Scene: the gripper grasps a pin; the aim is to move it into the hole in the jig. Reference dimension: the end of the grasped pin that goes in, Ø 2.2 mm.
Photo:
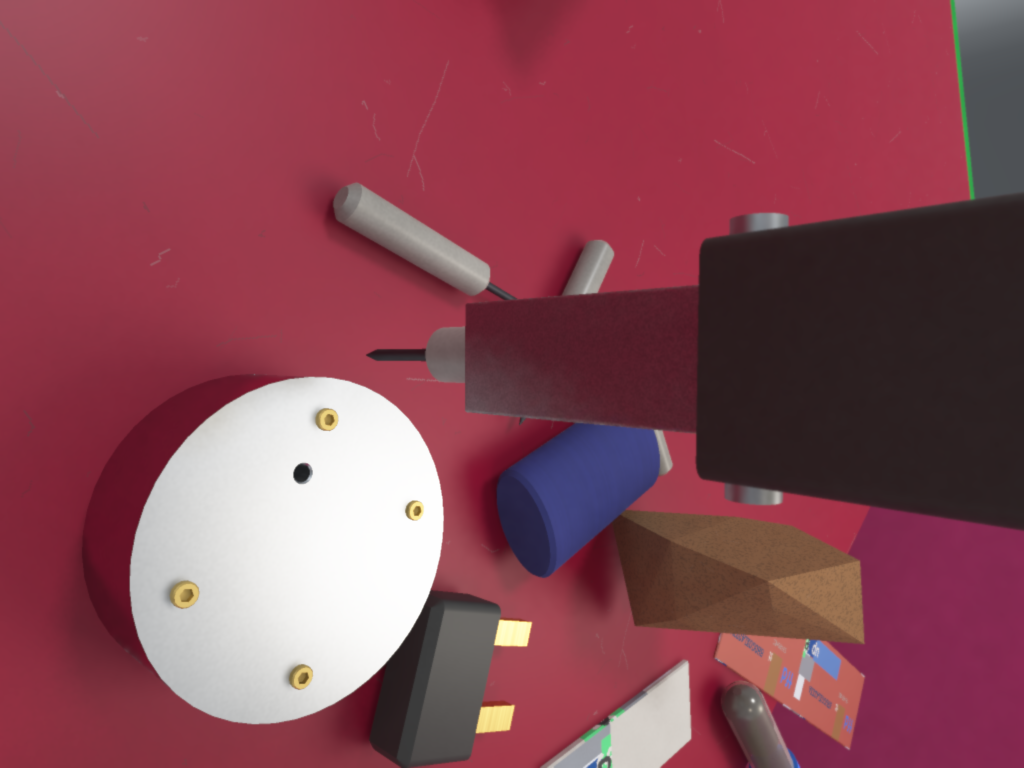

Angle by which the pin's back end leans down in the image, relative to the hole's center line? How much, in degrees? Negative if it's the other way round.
-0.8
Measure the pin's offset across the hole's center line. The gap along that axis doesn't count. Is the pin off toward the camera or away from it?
away
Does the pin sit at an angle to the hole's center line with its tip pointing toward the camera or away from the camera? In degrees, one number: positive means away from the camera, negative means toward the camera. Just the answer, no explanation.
-3.1
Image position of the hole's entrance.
(303, 473)
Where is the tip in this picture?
(366, 355)
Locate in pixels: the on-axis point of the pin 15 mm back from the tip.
(419, 355)
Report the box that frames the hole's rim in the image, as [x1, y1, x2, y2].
[294, 464, 311, 482]
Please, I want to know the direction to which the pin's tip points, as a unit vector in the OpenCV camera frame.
[-0.75, -0.03, 0.66]
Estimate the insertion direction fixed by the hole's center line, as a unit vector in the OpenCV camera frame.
[-0.72, -0.03, 0.70]
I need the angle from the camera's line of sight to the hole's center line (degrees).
30.8°
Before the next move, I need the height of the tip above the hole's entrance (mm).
1.4 mm
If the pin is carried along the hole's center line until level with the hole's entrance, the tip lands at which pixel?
(362, 355)
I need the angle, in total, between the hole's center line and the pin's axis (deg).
3.2°
